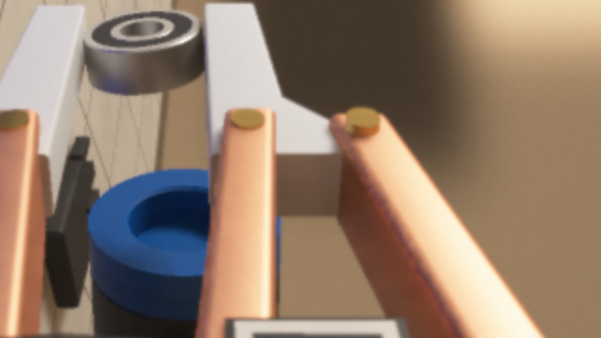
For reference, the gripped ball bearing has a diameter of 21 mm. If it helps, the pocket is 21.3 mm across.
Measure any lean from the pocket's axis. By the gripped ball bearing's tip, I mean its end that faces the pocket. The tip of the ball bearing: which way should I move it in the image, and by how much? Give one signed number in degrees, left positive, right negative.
5°

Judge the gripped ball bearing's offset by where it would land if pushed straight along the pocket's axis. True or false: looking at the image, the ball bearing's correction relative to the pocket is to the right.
True

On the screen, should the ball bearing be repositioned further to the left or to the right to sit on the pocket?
It should be repositioned further to the right.

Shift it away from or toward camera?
Away

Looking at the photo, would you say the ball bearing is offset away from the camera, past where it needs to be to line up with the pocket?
No

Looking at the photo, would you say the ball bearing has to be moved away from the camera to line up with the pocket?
Yes
